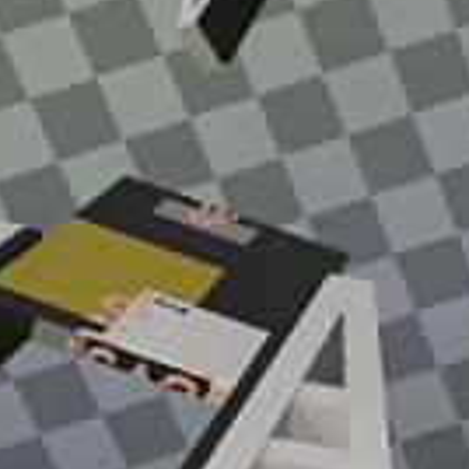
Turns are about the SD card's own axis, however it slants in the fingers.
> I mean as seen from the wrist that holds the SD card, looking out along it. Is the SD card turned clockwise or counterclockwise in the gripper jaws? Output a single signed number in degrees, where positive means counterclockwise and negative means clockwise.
-11
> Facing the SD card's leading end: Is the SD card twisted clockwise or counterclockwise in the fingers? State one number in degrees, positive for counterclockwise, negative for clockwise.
11
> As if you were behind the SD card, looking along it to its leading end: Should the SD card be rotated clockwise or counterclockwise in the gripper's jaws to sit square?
Counterclockwise
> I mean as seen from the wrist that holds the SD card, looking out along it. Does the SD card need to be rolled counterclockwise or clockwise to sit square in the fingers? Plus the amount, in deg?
Counterclockwise, 11 degrees
